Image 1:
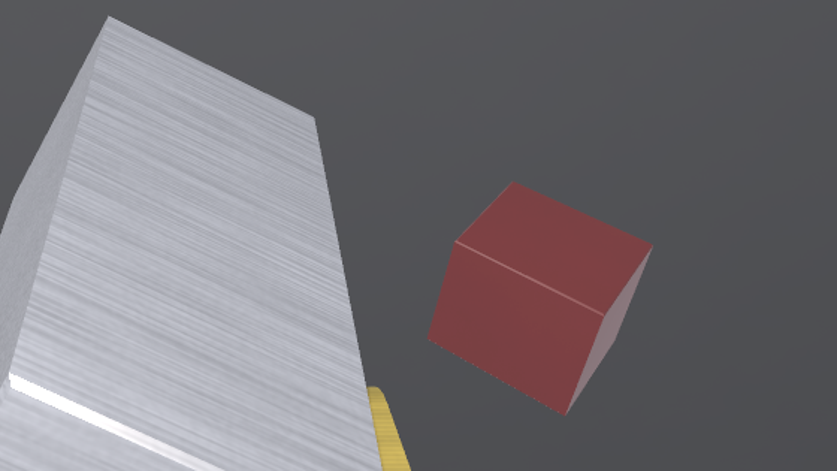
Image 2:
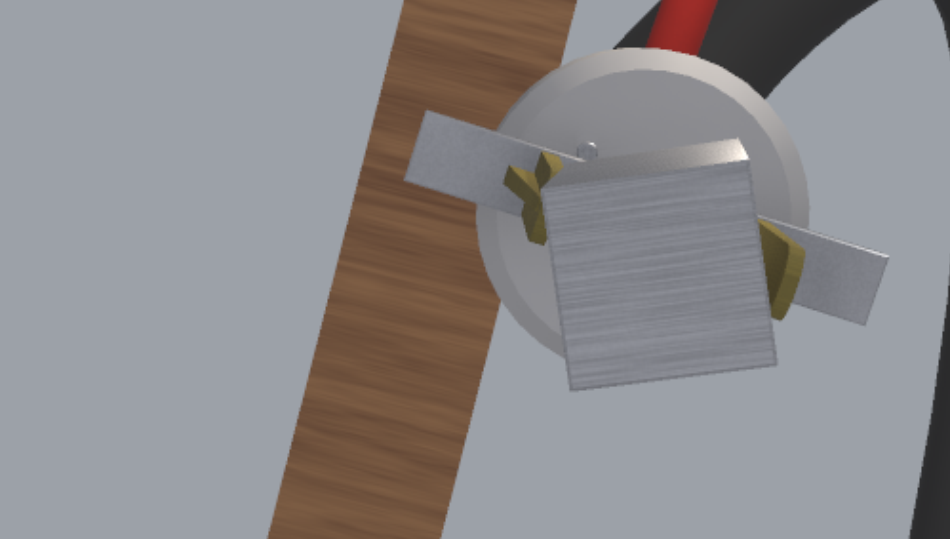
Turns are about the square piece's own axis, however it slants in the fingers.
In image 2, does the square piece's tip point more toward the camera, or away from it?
Toward
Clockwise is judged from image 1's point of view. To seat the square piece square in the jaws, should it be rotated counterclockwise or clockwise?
Counterclockwise
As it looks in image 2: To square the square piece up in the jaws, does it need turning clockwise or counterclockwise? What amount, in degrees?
Clockwise, 26°
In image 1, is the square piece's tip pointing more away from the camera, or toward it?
Away
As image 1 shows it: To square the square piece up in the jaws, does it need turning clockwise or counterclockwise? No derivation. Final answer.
Counterclockwise
